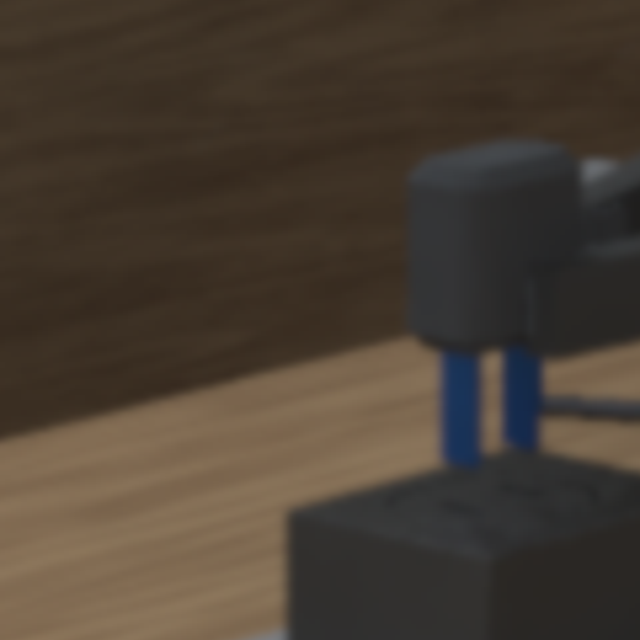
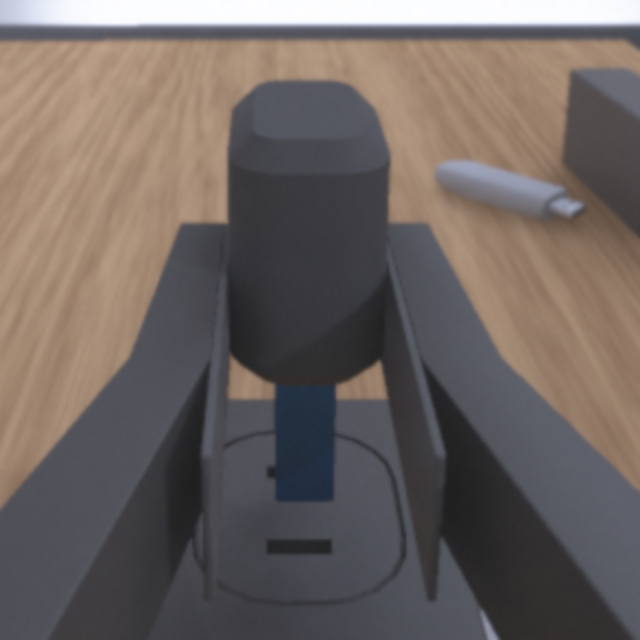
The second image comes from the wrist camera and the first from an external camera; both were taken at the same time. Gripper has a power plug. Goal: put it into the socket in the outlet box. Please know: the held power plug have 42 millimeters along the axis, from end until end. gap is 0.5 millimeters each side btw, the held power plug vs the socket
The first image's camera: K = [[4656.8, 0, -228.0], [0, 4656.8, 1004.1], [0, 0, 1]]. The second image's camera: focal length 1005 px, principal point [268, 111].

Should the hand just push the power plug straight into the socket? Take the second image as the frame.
Yes. It's lined up and straight, so slide it straight in.
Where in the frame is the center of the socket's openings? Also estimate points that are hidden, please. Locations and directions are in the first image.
[492, 500]
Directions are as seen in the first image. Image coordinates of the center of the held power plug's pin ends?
[490, 456]
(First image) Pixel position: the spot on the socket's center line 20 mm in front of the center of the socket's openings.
[495, 359]
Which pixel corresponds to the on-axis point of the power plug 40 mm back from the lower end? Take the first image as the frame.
[496, 170]
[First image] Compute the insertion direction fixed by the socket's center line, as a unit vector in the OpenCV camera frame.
[0.04, 0.93, 0.36]
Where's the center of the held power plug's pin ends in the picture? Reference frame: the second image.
[302, 461]
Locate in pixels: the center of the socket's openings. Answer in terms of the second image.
[297, 507]
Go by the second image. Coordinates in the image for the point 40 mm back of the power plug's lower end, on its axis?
[306, 128]
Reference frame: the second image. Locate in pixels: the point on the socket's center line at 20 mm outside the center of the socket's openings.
[299, 354]
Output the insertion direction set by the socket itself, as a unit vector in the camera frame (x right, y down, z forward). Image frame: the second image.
[0.00, 0.95, 0.30]
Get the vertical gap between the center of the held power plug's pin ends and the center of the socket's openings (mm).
6.2 mm
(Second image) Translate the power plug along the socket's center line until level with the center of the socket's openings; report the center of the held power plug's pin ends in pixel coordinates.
[301, 507]
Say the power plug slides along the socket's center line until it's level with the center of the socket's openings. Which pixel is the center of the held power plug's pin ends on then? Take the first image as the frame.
[489, 499]
